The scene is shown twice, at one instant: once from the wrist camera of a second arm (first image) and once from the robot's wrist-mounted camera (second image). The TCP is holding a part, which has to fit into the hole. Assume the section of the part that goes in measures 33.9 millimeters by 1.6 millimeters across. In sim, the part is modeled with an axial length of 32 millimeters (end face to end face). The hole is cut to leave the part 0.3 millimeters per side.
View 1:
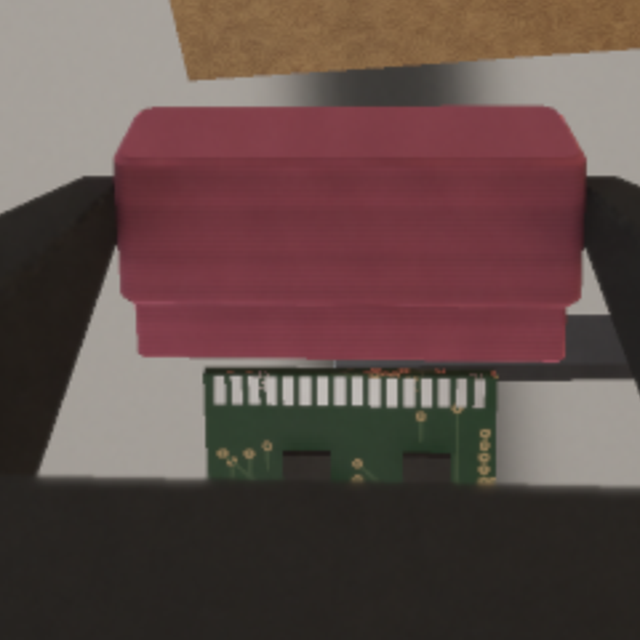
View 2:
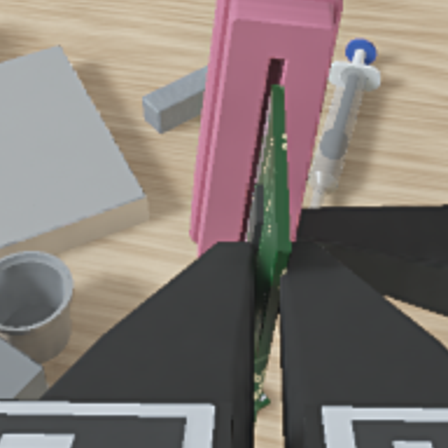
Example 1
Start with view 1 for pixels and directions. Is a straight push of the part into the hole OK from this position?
Yes. It's lined up and straight, so slide it straight in.
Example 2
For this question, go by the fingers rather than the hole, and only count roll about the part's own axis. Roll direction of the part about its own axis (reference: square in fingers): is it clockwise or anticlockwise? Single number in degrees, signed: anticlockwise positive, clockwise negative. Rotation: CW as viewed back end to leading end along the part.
-9
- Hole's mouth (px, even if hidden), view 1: [348, 327]
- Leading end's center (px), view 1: [348, 370]
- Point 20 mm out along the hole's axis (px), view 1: [350, 480]
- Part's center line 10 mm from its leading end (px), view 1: [349, 447]
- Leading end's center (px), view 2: [260, 183]
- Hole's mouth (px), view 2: [260, 159]
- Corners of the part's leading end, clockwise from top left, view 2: [272, 83], [284, 84], [250, 271], [240, 270]
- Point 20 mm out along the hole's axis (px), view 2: [261, 253]
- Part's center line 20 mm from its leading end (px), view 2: [261, 283]
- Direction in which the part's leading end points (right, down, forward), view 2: [0.07, -0.54, 0.84]
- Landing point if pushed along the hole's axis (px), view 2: [260, 159]
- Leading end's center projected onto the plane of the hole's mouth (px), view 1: [348, 327]
